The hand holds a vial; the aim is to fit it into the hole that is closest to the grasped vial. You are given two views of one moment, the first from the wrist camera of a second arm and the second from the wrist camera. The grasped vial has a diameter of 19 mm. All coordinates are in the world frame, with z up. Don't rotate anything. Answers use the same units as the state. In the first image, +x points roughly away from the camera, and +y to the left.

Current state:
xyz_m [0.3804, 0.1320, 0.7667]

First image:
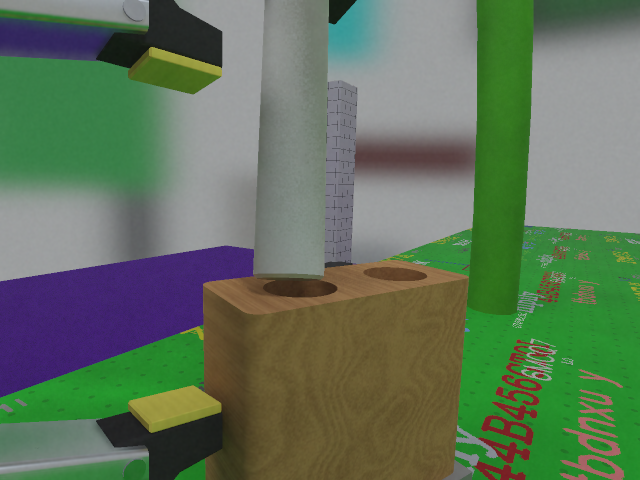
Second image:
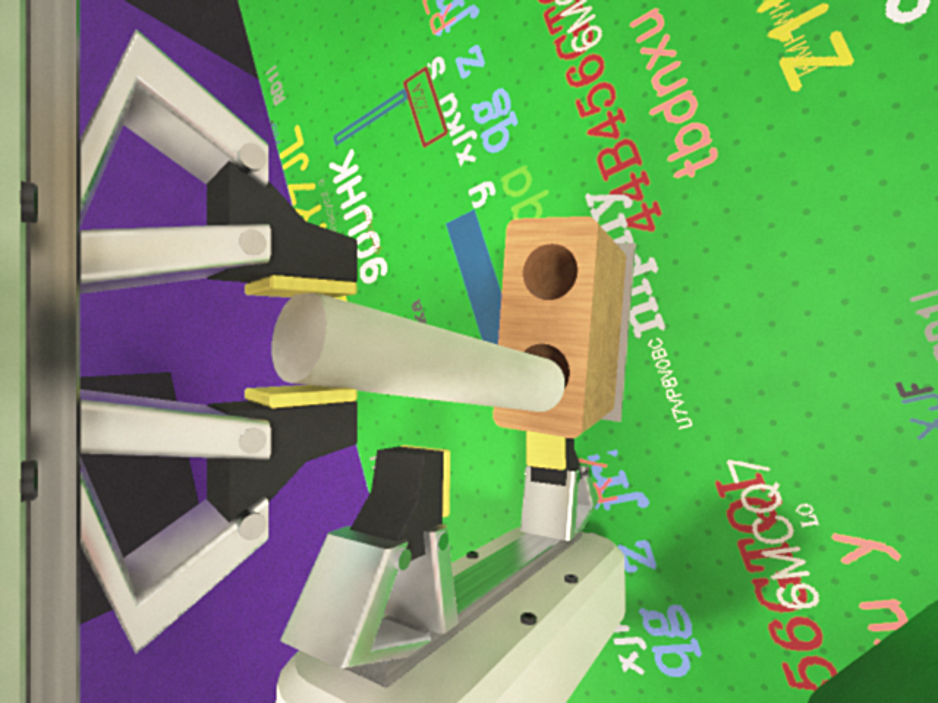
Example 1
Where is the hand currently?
[0.3804, 0.1320, 0.7667]
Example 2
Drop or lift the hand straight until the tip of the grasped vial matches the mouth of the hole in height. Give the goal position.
[0.3804, 0.1320, 0.7637]
